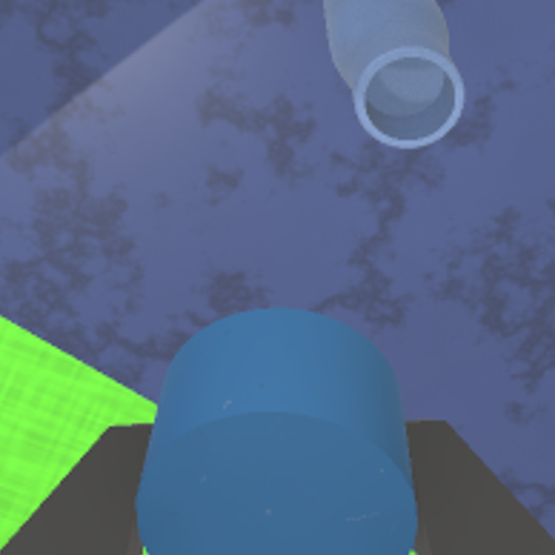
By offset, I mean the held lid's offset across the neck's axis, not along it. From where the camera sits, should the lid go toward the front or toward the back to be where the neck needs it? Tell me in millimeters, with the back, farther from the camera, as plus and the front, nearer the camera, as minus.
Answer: -4 mm
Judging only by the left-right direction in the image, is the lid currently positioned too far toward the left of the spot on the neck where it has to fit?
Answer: Yes
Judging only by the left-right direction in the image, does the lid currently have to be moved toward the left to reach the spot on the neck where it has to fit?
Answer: No
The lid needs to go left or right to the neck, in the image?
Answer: Right
